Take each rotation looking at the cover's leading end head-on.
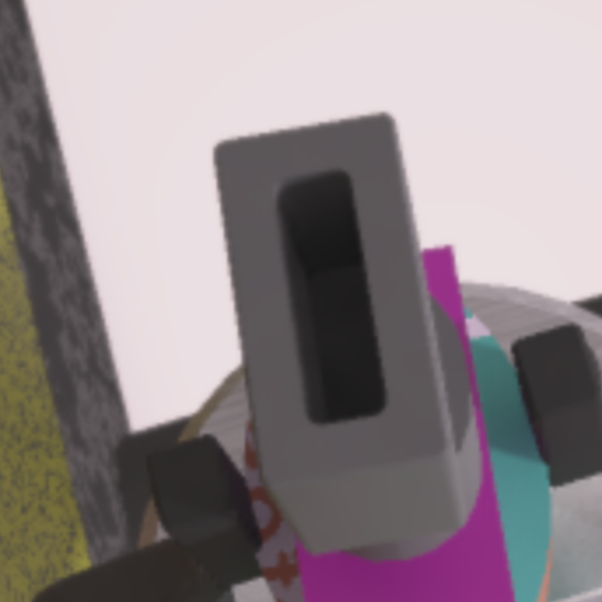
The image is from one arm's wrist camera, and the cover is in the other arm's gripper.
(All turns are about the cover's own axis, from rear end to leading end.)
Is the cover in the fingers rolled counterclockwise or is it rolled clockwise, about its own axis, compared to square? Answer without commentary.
clockwise
